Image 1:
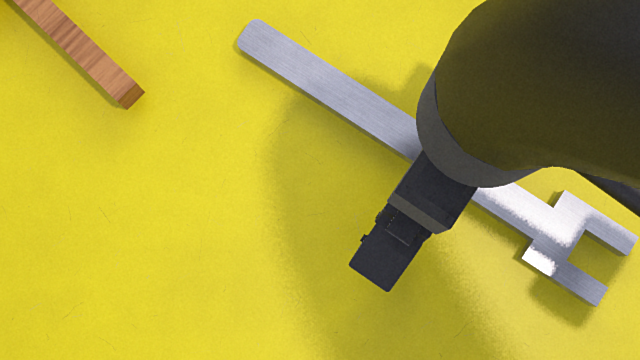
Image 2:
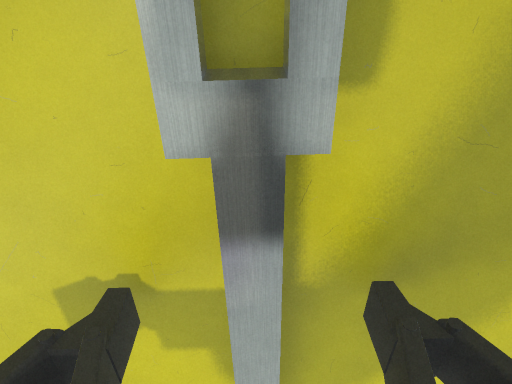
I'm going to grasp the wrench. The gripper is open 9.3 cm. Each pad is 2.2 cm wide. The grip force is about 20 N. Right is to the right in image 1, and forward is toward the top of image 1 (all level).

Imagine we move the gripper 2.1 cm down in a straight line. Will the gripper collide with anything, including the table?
Yes.
